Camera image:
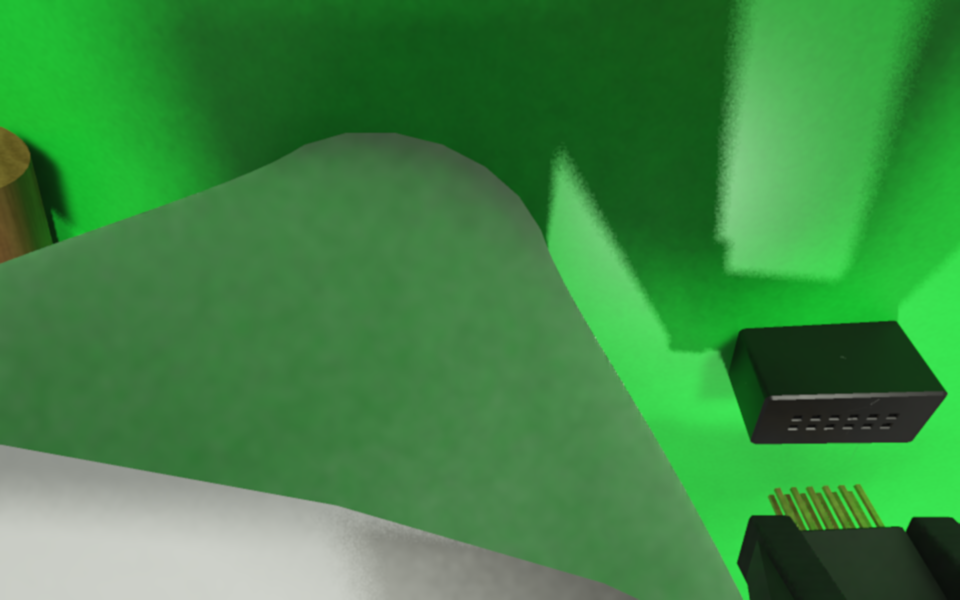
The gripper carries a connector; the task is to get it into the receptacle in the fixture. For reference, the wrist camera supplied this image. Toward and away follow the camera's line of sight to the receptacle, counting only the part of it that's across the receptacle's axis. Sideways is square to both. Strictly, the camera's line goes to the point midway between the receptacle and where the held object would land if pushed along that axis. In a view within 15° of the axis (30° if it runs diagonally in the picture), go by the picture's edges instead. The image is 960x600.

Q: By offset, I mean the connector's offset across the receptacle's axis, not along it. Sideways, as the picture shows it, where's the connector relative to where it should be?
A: Too far left

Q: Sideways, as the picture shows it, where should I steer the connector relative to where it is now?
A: Further right

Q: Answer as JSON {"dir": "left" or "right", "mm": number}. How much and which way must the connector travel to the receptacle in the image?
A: {"dir": "right", "mm": 8}

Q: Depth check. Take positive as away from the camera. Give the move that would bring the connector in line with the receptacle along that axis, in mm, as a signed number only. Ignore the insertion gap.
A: -9

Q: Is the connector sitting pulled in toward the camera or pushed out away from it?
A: Pushed out away from the camera, 9 mm.

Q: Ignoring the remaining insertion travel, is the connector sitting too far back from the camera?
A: Yes.

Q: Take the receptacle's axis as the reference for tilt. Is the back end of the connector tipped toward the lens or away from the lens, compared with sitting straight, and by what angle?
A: Away from the lens, 5.2°

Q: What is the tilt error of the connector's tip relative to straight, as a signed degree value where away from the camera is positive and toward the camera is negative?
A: -5.2°

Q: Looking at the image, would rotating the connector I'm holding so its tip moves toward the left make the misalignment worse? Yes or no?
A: Yes

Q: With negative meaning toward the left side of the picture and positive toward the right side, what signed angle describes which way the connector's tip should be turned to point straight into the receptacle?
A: +5.1°

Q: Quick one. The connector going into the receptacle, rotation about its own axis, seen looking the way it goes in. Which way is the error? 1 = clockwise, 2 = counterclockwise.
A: 1

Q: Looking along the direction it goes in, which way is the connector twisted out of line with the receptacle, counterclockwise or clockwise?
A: It's twisted 8.8° clockwise out of line.

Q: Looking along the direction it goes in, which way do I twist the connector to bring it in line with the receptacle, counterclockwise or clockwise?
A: Twist it 8.8° counterclockwise.
